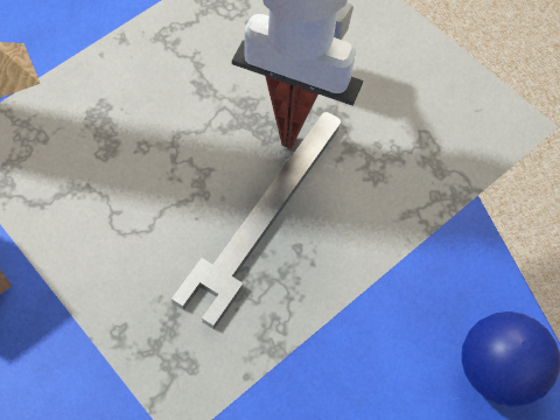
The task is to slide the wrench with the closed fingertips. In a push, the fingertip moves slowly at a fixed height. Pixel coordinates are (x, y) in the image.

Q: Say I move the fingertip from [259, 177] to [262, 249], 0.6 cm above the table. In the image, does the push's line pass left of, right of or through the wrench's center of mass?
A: Through it

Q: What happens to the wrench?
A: It slides along with almost no turn.
